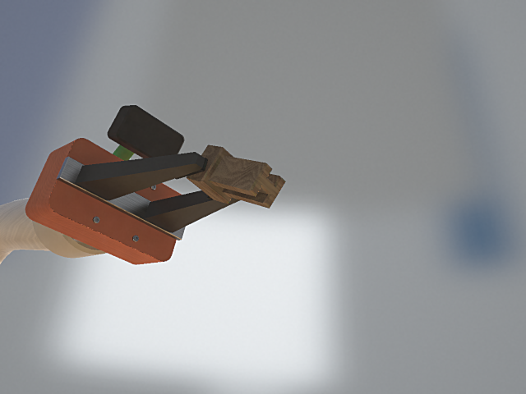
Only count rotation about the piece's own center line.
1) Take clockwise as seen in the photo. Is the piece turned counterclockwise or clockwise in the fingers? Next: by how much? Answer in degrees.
Clockwise, 6°
